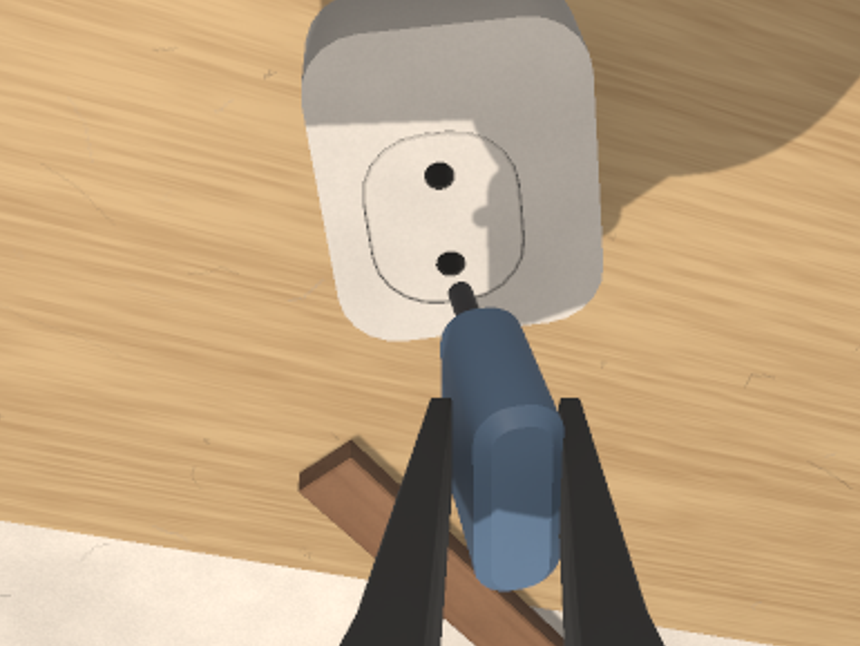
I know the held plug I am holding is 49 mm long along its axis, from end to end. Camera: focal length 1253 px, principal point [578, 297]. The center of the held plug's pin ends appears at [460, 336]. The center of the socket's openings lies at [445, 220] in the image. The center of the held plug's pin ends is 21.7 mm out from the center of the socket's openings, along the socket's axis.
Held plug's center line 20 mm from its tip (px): [482, 400]
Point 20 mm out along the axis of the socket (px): [451, 275]
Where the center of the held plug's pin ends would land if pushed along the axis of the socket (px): [452, 274]
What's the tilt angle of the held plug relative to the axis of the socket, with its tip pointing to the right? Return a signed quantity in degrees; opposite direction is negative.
-6.8
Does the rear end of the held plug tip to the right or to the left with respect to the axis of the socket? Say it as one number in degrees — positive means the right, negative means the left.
+6.8
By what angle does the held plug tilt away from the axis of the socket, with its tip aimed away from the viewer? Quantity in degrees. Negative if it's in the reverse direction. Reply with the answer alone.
+0.8
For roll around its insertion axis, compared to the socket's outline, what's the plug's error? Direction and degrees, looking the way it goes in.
Clockwise 5.4°
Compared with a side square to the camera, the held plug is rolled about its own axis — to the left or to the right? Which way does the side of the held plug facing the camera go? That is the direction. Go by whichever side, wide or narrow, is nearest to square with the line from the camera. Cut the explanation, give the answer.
Right
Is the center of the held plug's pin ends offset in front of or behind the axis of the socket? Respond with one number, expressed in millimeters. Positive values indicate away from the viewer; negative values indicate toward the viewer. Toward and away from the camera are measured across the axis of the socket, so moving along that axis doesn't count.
+12
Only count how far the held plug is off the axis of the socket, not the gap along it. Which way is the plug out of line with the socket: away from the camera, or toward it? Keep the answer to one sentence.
It is out of line away from the camera.
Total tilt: 6.9 degrees
